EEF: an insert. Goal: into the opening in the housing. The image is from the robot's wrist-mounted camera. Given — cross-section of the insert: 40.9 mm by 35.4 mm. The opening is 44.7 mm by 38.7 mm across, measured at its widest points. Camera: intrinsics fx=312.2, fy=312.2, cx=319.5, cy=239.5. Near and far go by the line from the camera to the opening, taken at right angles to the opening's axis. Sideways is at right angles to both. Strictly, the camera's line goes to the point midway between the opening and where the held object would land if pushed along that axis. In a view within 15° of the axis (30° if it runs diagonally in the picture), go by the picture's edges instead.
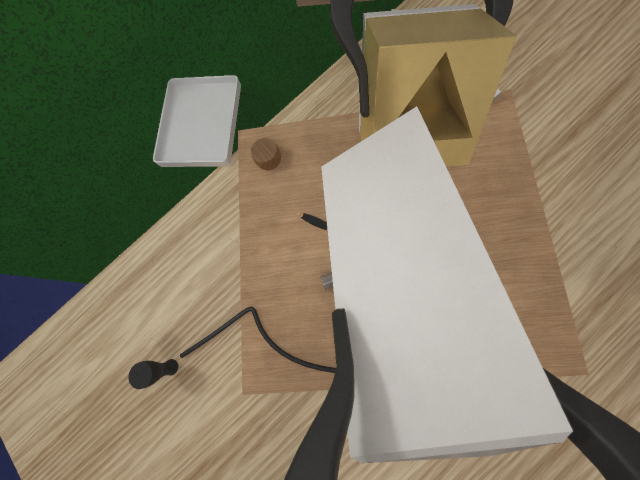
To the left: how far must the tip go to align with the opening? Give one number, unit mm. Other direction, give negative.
-24.9
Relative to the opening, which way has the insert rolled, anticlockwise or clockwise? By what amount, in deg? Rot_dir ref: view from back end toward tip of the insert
Clockwise, 26.5°
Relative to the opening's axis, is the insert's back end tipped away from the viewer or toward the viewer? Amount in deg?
Away, 2.3°
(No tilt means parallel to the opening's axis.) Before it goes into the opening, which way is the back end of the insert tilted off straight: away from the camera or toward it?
The back end is tilted 2.3° away from the camera.
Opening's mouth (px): [431, 115]
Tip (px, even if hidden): [379, 157]
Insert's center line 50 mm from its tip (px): [409, 260]
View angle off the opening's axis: 34.8°
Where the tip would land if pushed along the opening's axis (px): [370, 125]
